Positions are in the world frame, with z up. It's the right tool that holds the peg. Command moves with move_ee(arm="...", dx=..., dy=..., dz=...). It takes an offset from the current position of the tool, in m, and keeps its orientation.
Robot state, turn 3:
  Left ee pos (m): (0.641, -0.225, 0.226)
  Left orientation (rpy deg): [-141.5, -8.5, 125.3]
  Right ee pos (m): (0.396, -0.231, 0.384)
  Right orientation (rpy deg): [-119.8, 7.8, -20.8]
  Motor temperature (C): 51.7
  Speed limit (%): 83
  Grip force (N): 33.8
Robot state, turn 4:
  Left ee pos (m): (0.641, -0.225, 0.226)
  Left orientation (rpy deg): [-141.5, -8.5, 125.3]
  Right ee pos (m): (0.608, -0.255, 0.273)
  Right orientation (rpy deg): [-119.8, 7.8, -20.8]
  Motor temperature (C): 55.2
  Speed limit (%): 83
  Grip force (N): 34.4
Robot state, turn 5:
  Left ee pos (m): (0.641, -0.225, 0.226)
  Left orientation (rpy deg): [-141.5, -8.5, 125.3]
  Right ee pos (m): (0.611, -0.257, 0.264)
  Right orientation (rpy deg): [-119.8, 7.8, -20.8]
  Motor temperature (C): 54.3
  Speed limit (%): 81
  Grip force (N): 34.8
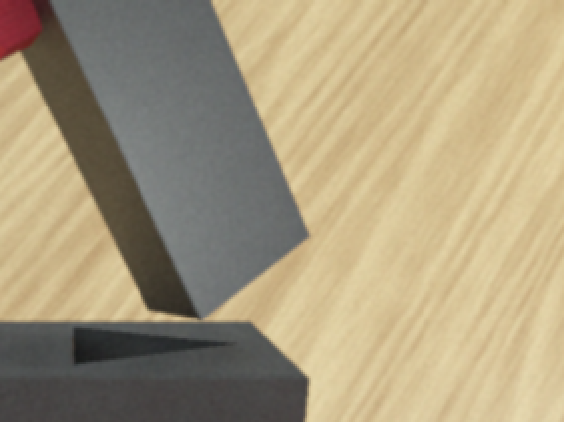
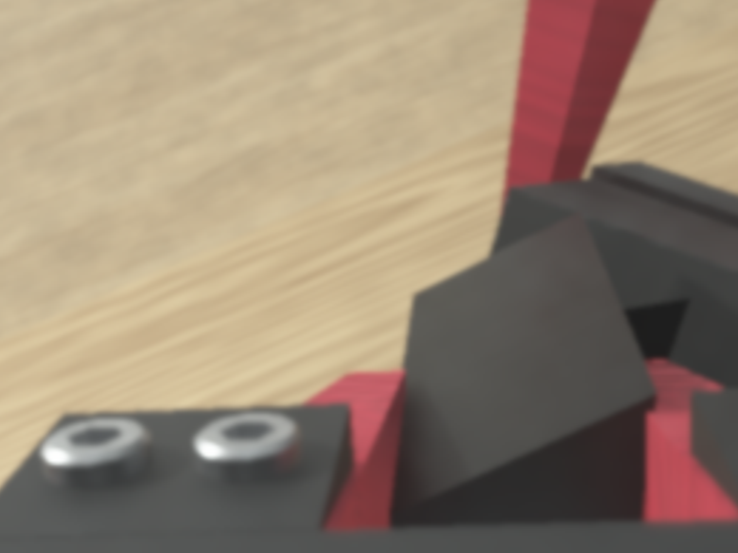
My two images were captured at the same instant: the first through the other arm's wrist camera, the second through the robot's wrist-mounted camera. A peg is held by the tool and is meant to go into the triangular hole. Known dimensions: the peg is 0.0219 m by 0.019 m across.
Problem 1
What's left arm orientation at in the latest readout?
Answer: [-141.5, -8.5, 125.3]
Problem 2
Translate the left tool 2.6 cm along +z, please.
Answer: move_ee(arm="left", dx=0.000, dy=0.000, dz=0.026)
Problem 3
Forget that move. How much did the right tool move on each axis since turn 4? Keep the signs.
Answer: (0.003, -0.002, -0.009)
